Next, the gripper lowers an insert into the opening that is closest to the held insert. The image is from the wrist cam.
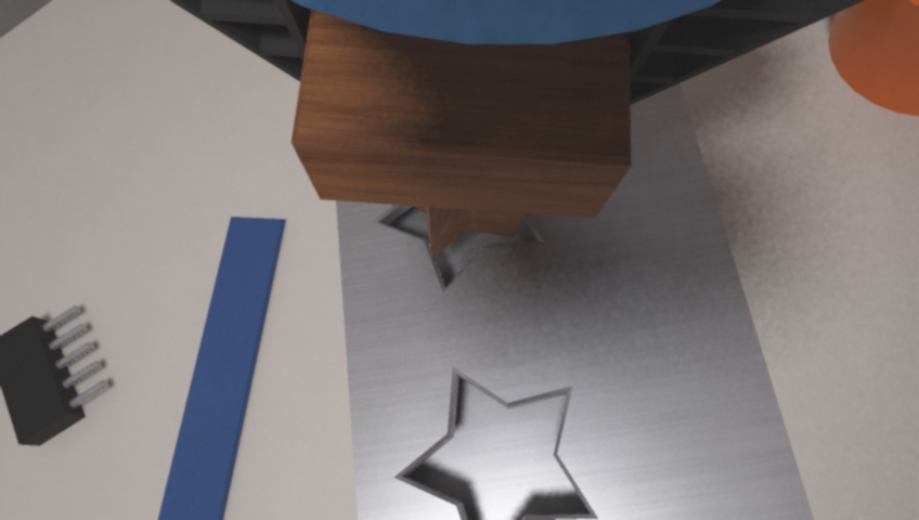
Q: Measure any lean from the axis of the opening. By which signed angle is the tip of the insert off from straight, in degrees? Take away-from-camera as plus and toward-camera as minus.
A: +6°
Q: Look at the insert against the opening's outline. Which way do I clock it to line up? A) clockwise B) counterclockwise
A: B
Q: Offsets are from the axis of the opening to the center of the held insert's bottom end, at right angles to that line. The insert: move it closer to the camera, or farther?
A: Closer
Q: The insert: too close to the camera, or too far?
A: Too far
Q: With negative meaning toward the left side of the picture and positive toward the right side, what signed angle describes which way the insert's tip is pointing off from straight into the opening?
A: -8°
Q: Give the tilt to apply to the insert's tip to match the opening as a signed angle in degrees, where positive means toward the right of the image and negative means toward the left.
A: +8°
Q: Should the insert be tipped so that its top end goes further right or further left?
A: left
